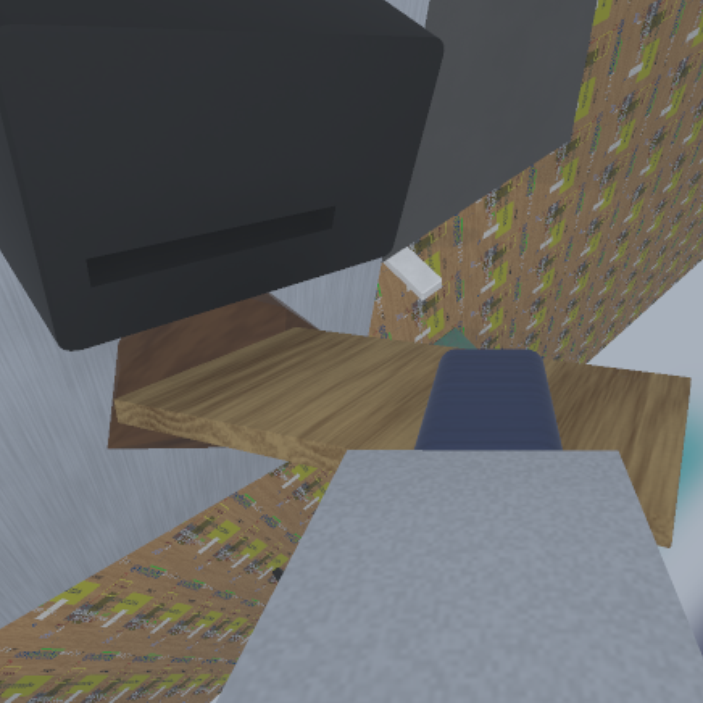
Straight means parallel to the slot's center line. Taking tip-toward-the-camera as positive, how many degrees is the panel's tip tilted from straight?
-17 degrees
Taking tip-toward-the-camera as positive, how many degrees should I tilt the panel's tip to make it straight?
17 degrees
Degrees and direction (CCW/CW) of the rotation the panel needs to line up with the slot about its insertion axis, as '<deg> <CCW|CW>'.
13 CCW
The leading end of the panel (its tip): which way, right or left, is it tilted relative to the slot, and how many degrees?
Left, 31°
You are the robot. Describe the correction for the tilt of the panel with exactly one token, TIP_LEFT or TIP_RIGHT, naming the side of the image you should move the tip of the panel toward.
TIP_RIGHT
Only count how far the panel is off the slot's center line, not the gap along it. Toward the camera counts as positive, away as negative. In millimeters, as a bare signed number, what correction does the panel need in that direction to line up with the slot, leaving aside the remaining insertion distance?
20.3
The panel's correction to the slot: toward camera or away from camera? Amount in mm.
Toward camera, 20.3 mm.
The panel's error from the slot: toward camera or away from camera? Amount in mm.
Away from camera, 20.3 mm.
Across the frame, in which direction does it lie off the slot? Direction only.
left
